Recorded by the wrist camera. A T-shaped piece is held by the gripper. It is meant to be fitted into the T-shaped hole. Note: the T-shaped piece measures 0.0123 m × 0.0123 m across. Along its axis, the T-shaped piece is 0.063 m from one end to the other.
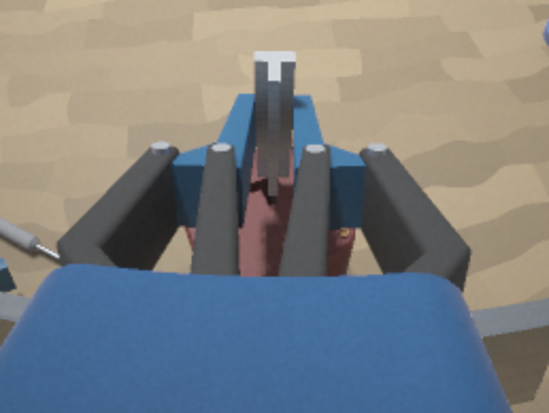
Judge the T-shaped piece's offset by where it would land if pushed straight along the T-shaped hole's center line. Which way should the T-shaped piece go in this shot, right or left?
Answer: It should go left.
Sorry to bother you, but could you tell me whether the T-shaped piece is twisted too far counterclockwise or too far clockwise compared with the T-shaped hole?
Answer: Clockwise
